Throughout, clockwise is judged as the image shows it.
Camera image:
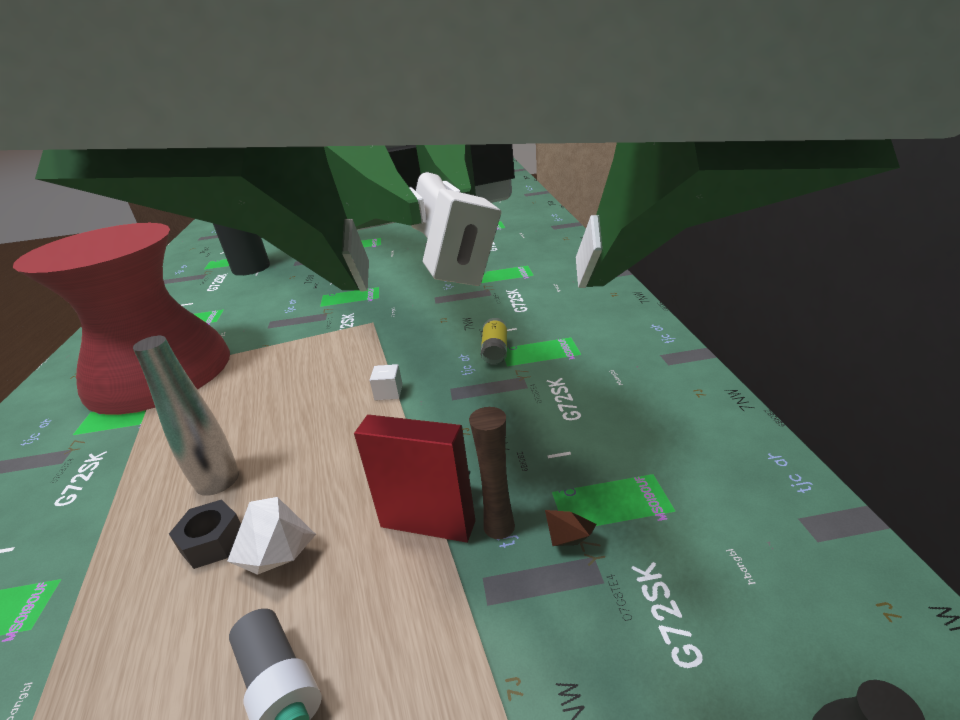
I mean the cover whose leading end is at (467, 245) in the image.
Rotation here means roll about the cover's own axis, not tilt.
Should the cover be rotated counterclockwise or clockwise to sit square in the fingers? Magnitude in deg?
Counterclockwise, 22.7°
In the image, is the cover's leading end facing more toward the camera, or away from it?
Toward
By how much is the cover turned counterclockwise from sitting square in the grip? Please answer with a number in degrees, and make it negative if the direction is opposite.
-22.7
